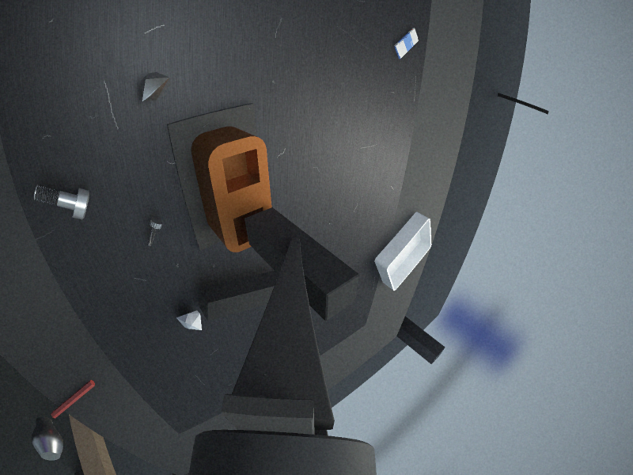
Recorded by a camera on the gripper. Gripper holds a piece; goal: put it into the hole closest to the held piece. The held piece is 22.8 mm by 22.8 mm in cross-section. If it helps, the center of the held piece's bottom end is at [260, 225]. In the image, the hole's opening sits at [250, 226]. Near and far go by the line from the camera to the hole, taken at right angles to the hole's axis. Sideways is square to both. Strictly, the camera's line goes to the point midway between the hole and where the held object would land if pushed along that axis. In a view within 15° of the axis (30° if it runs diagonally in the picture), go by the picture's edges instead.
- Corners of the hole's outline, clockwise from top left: [233, 218], [262, 206], [266, 233], [238, 246]
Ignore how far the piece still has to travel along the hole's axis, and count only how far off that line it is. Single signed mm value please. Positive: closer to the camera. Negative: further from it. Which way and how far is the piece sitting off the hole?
-5.0
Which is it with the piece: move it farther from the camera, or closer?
Move it closer to the camera, 5.0 mm.
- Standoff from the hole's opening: 1.1 mm
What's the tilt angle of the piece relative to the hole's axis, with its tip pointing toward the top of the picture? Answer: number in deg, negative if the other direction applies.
0
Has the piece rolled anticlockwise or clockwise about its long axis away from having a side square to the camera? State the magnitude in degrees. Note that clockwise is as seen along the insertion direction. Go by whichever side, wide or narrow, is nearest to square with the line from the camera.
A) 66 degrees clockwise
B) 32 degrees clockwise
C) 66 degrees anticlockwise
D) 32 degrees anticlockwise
B
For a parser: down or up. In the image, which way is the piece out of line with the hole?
up
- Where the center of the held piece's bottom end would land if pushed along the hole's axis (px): [259, 224]
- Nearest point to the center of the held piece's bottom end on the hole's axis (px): [251, 227]
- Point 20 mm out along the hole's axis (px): [264, 240]
